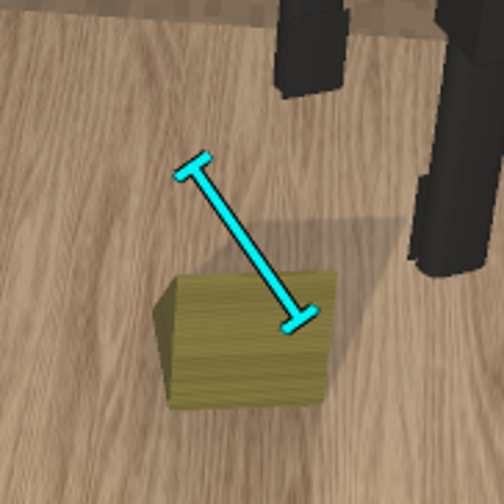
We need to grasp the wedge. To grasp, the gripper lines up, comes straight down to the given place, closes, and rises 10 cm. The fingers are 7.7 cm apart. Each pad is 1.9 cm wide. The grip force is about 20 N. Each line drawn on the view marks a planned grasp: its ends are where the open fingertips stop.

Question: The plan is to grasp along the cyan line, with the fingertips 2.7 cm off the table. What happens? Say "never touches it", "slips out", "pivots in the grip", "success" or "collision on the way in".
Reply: collision on the way in
